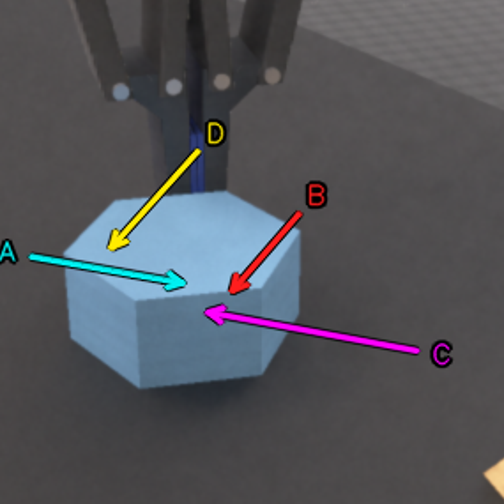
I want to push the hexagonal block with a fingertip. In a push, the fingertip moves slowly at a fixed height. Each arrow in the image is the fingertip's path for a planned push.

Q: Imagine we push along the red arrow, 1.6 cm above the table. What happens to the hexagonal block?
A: It slides, and turns clockwise by about 30° (seen from above).
